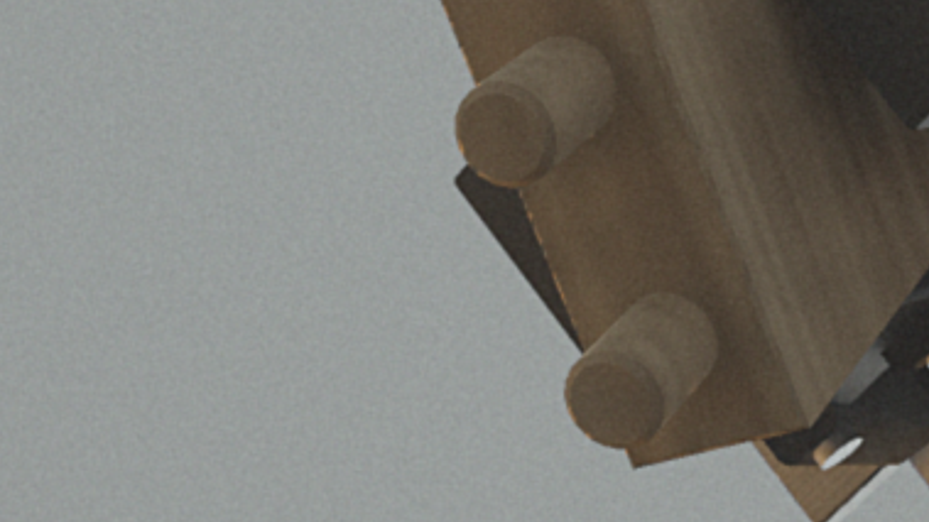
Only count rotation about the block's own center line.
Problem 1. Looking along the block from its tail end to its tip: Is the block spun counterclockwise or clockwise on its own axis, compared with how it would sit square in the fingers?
counterclockwise

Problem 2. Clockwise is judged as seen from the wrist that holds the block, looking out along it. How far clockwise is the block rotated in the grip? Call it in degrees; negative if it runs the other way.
-28
